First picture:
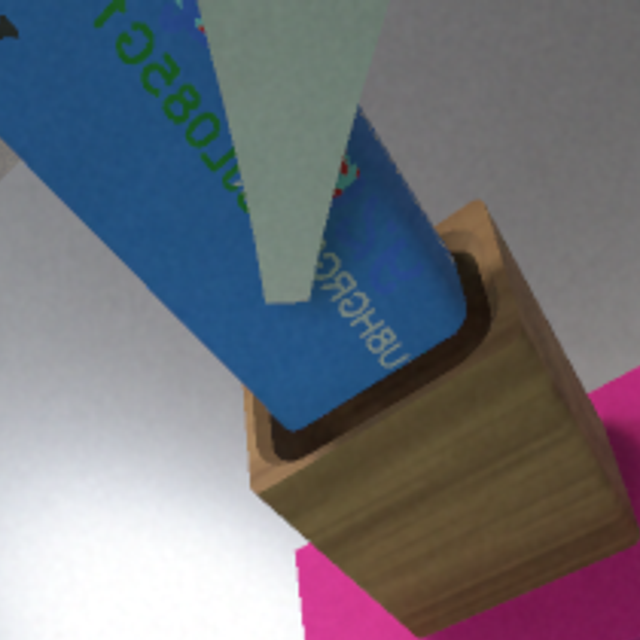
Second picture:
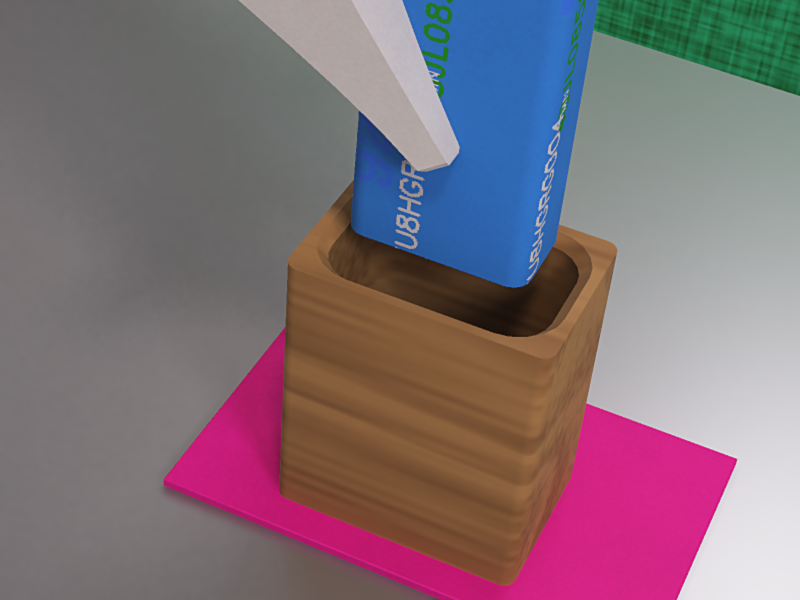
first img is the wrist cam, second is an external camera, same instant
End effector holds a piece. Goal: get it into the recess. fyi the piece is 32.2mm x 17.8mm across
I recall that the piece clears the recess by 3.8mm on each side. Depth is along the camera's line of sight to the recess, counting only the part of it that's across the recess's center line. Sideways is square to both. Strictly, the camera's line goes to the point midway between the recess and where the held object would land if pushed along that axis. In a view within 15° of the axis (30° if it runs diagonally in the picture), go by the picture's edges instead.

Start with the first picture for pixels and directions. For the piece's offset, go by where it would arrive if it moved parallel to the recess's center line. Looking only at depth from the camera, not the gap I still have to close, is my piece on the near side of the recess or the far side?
It's on the near side.

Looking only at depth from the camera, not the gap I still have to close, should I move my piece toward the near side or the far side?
Toward the far side.

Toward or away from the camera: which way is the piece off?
Toward the camera

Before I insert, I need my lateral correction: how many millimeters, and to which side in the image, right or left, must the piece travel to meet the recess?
1 mm, left

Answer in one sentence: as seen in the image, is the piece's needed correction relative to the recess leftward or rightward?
Its needed correction is leftward.

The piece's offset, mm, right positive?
1 mm
